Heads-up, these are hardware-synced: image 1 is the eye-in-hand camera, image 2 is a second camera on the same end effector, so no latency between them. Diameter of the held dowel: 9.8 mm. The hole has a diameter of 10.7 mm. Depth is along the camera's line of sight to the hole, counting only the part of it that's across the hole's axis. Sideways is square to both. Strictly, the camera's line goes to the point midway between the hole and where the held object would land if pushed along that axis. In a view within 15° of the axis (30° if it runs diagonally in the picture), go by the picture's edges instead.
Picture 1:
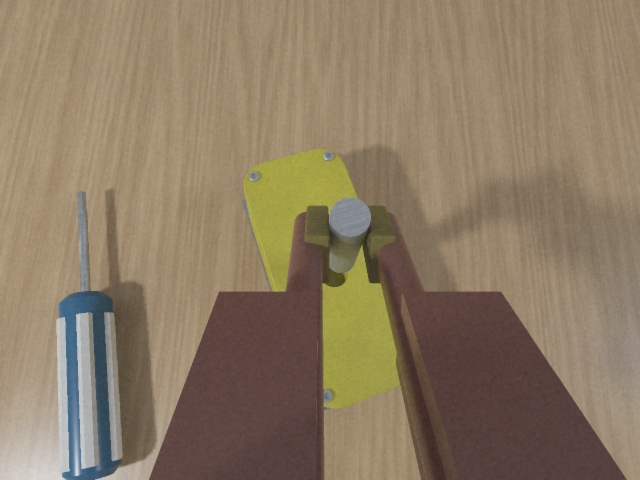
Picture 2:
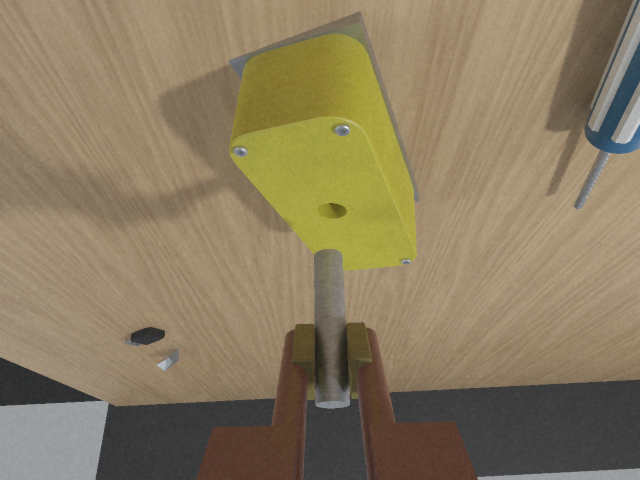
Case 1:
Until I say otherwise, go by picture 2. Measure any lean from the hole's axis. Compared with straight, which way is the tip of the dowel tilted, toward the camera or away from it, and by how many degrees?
Away from the camera, 4°
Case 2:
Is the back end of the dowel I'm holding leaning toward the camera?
Yes.
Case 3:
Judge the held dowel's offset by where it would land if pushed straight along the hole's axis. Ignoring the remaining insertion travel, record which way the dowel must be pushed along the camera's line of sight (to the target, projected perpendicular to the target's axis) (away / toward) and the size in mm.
Toward, 1 mm
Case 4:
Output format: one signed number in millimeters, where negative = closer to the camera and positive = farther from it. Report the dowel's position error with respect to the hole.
1
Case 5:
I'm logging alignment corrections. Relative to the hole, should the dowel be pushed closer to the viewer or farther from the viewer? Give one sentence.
It should be pushed closer to the viewer.
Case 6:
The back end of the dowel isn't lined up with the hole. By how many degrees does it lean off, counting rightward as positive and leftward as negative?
+4°
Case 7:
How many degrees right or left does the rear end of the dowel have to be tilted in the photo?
4° left.
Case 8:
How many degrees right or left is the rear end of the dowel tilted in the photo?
4° right.
